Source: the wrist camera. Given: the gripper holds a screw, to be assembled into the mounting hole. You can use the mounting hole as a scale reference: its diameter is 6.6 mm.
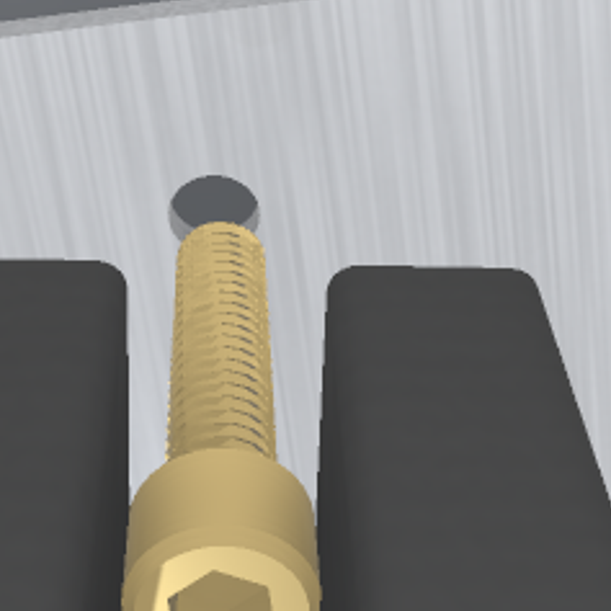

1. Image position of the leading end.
(220,257)
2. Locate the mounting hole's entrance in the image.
(214,215)
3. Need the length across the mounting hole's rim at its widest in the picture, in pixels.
91
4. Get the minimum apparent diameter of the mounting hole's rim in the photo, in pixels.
78
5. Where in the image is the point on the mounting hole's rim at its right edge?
(259,215)
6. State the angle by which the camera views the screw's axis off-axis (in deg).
36
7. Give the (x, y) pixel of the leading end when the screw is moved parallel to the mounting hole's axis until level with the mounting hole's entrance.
(221,188)
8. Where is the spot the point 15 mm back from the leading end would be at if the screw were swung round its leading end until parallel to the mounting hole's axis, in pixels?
(218,430)
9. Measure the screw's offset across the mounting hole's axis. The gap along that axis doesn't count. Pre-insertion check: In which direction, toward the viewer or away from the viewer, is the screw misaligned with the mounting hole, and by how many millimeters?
Toward the viewer, 2 mm
